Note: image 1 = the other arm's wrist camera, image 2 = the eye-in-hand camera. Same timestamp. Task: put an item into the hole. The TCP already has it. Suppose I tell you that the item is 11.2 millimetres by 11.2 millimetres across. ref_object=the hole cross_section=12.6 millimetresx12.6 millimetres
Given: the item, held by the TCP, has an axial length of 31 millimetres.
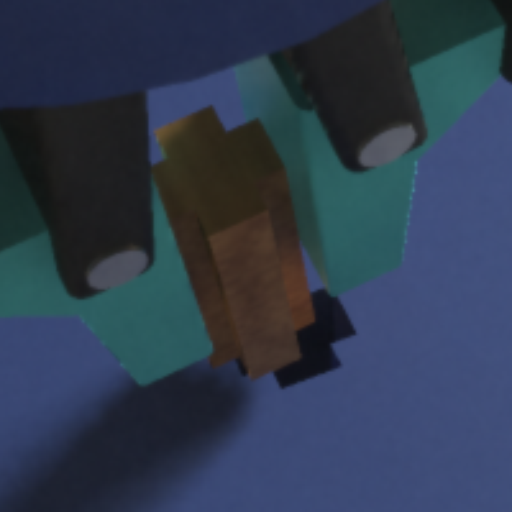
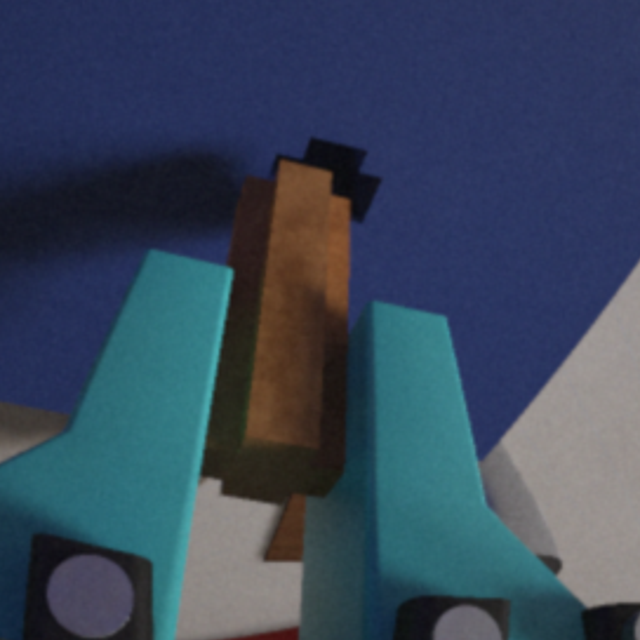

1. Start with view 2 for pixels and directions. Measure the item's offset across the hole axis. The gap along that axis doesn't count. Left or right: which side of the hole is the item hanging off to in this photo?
left
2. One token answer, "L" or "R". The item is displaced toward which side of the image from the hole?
L
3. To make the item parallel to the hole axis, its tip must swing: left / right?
left
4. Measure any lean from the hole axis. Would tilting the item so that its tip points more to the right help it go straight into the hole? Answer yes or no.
no
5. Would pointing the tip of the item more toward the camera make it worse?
Yes
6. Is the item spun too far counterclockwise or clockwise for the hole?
Counterclockwise
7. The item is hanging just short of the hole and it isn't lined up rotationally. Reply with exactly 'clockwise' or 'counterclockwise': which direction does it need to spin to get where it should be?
clockwise
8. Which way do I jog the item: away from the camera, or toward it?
away
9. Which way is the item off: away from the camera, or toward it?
toward
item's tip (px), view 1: (253, 323)
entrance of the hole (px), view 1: (288, 330)
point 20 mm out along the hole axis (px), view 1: (277, 211)
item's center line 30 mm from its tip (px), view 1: (212, 177)
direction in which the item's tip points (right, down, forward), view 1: [0.05, 0.38, 0.92]
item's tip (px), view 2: (292, 205)
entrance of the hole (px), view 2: (321, 189)
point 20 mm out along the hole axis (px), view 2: (344, 315)
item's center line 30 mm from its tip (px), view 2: (266, 459)
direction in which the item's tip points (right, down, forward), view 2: [0.05, -0.70, 0.71]
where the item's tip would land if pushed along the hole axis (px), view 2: (289, 185)
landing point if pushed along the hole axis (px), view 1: (255, 344)
